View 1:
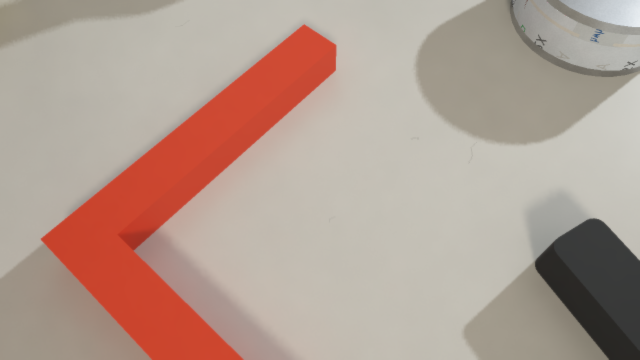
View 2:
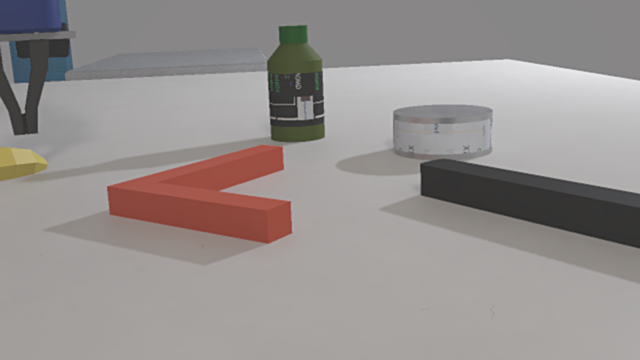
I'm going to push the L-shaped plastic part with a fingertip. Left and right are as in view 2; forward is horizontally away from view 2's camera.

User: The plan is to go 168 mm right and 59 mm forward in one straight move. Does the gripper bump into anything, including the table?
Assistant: No
